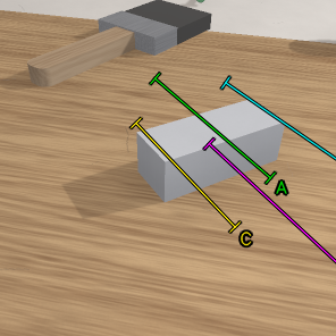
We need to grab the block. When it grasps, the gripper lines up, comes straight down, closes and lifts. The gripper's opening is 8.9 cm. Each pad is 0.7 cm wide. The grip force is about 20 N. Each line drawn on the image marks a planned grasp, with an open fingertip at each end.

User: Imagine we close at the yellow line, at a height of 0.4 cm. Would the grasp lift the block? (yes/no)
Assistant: yes
